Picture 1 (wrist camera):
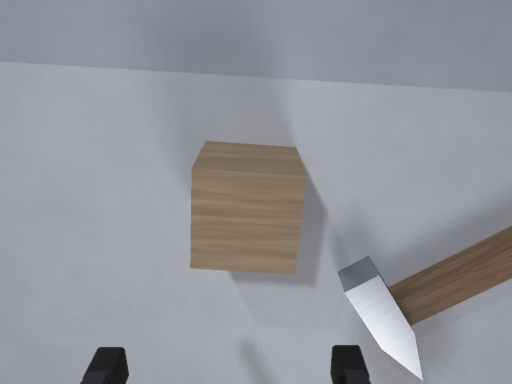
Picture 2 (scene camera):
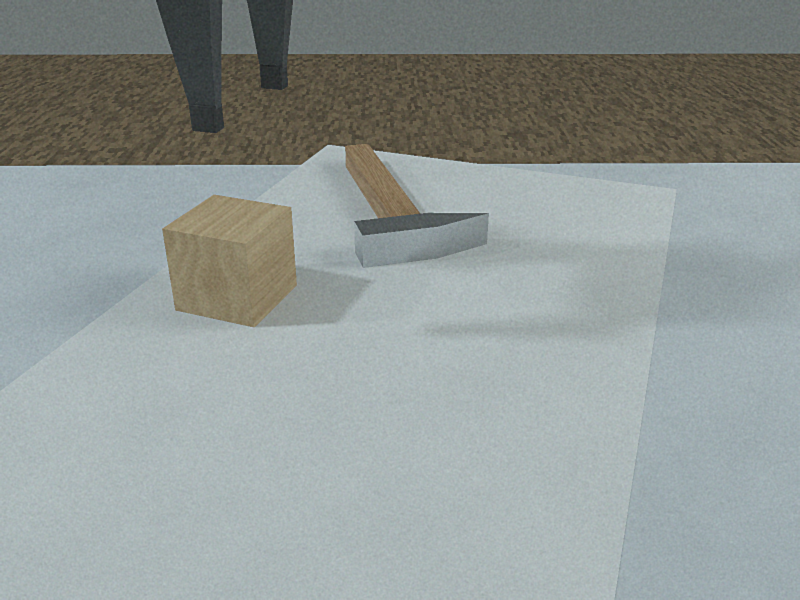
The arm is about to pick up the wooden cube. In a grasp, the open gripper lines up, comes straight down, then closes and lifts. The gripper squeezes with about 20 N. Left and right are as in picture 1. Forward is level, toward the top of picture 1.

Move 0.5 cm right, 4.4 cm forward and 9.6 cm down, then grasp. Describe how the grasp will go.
It's held firmly, and lifts cleanly.
